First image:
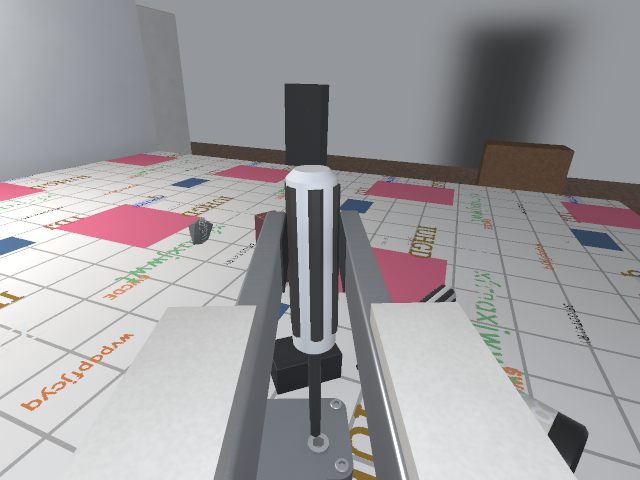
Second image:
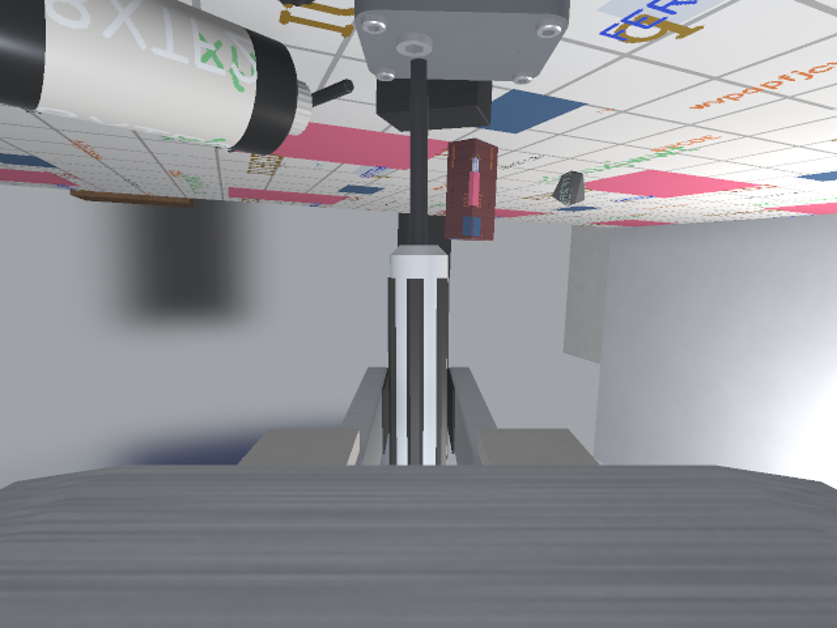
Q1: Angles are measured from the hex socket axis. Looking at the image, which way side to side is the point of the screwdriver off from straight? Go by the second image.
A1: Left
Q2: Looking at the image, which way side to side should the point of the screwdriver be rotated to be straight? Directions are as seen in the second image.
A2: Right
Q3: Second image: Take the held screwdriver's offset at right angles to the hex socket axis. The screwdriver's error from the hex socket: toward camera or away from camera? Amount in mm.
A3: Away from camera, 3.5 mm.
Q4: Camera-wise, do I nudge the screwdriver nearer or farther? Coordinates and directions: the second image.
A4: nearer
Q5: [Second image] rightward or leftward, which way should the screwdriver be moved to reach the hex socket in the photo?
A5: leftward
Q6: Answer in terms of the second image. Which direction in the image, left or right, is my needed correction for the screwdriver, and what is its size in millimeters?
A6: Left, 1.5 mm
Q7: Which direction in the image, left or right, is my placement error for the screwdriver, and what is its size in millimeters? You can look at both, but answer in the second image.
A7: Right, 1.5 mm
